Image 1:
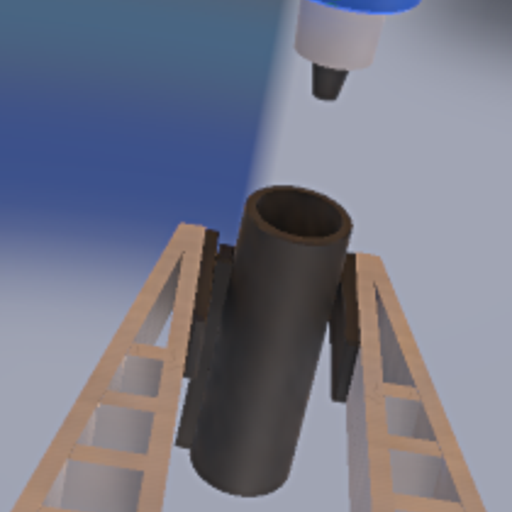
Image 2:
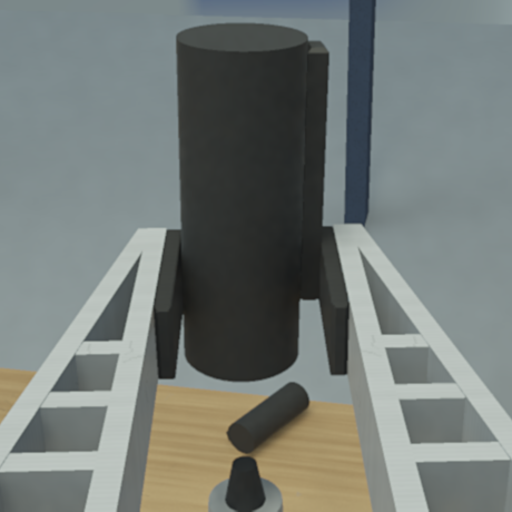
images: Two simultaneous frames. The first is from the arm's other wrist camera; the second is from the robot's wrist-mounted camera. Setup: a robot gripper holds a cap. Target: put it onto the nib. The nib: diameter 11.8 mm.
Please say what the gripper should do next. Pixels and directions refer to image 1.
It's lined up and straight, so push it straight on.
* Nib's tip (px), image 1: (324, 95)
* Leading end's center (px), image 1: (299, 213)
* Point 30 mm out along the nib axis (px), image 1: (283, 287)
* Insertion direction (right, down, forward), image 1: [0.19, -0.93, -0.30]
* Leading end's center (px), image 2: (241, 352)
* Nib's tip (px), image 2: (244, 463)
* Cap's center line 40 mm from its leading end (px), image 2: (242, 54)
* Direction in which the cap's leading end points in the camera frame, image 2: [-0.01, 0.91, 0.41]
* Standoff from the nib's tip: 0.018 m
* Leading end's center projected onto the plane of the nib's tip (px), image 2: (244, 462)
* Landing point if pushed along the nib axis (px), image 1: (324, 95)
